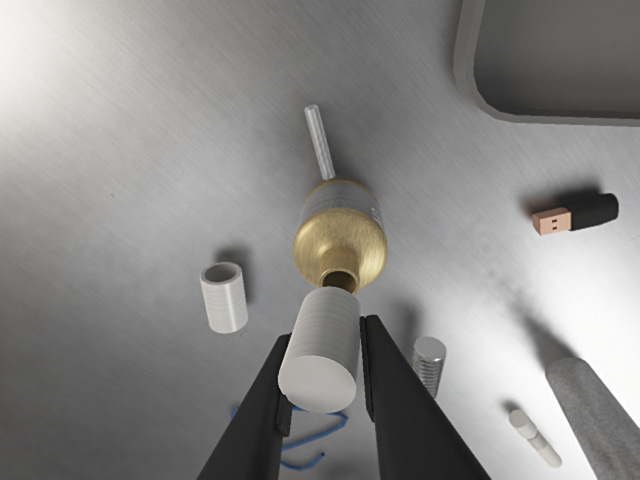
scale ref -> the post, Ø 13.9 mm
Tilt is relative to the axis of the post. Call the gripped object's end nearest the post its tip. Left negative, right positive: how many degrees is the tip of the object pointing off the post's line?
6°

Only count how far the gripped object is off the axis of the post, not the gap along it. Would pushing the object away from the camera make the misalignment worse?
Yes

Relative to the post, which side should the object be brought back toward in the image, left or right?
Right

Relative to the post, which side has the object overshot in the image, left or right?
Left

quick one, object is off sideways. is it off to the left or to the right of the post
to the left

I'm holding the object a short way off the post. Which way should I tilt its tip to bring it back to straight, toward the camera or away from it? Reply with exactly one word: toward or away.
toward

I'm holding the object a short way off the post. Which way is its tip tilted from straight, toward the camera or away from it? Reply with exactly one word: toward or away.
away
